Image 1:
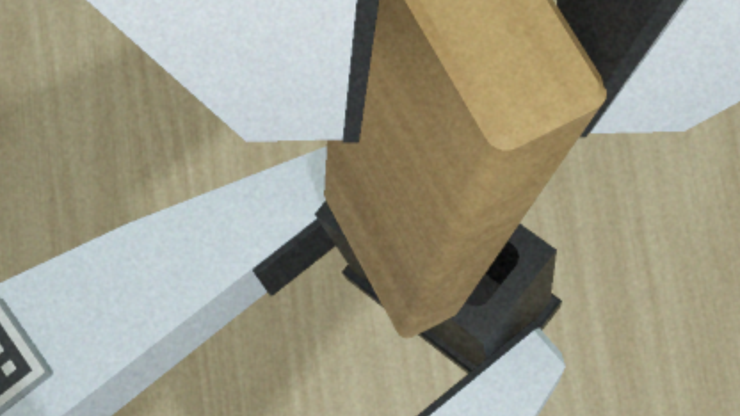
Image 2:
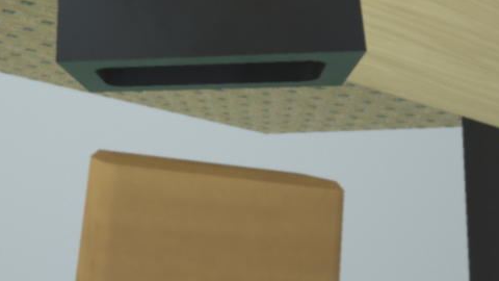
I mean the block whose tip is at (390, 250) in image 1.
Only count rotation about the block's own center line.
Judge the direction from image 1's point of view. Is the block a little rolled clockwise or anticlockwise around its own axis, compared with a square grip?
anticlockwise

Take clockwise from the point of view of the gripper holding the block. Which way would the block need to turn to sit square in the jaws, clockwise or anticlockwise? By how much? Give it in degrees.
clockwise, 25 deg

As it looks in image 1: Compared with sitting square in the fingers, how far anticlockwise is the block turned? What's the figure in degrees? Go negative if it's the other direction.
25
